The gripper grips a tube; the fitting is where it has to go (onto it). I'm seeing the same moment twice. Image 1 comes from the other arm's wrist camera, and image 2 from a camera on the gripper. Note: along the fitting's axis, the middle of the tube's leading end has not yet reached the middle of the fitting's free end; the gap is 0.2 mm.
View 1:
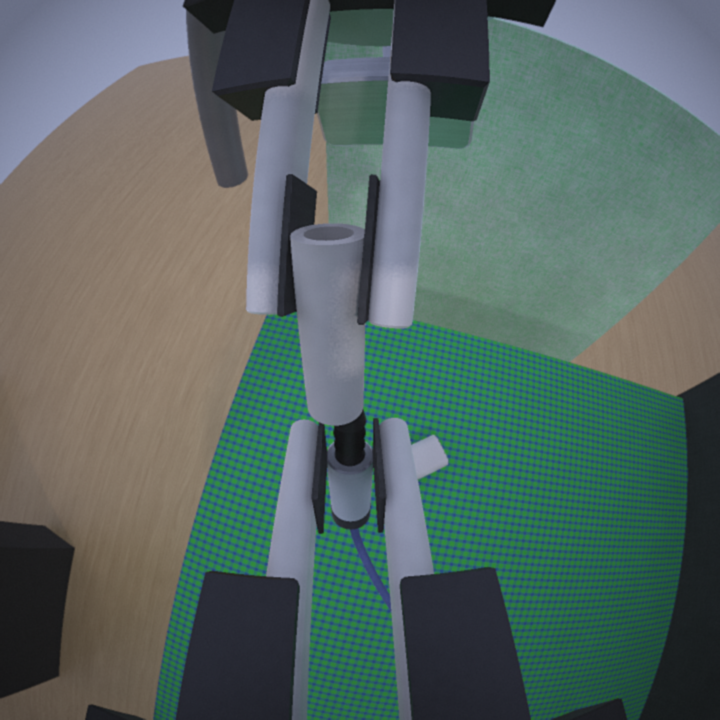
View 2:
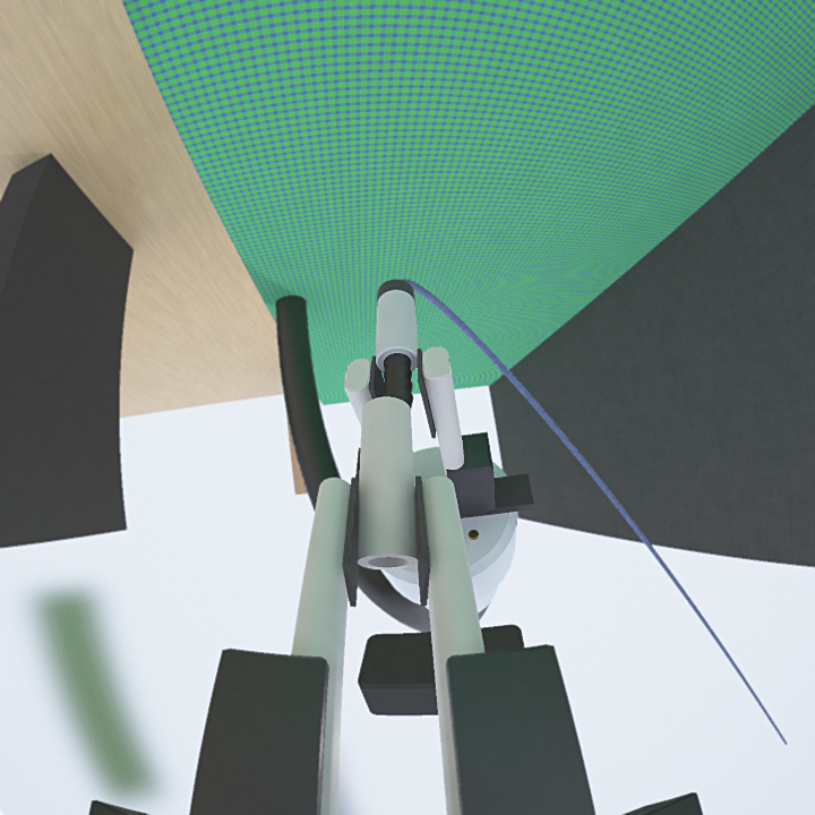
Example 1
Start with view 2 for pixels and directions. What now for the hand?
Shift the tube 4 mm to the right. Then guide it straight on.
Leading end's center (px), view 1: [335, 405]
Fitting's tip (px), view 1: [349, 408]
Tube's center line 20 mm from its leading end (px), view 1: [332, 342]
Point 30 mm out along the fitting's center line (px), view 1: [348, 306]
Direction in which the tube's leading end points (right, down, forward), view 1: [-0.01, 0.78, 0.62]
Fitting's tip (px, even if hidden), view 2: [398, 410]
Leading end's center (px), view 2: [386, 411]
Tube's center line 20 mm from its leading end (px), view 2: [386, 470]
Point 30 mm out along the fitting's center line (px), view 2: [401, 503]
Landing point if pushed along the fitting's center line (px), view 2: [386, 411]
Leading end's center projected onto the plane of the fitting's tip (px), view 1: [335, 405]
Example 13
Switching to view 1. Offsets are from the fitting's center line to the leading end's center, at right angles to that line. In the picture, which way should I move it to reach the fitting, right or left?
right
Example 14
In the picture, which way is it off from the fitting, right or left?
left
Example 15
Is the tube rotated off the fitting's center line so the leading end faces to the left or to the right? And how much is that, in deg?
0°
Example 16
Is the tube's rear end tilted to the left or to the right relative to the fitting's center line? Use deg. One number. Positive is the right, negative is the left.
0
